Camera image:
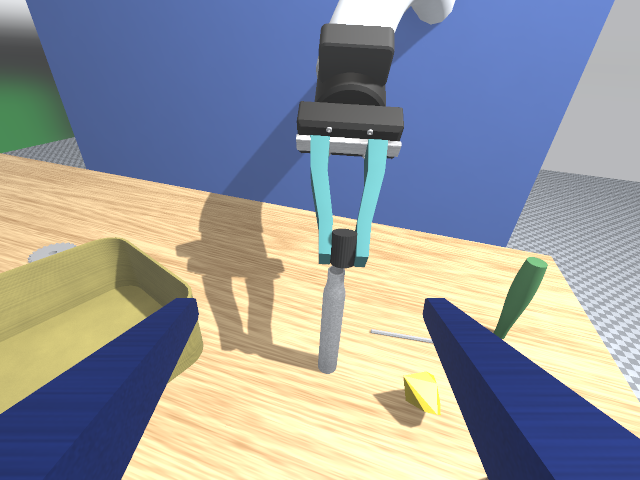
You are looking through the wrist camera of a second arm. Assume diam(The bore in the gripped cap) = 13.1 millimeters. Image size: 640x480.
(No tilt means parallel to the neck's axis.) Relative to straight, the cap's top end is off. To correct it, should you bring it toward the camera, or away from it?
toward

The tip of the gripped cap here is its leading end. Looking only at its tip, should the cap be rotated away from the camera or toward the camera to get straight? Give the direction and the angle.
Away from the camera, 11°
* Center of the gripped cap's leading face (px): (341, 263)
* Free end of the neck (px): (336, 270)
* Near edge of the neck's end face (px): (336, 275)
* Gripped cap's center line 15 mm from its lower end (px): (343, 243)
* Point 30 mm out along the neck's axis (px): (340, 235)
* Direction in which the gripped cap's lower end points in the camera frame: [-0.06, 0.94, 0.35]
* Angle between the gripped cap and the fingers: 47°
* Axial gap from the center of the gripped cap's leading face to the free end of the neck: 6.9 mm
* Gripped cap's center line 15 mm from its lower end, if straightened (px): (343, 245)
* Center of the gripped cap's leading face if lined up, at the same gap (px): (337, 262)
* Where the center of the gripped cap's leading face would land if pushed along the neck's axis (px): (341, 270)
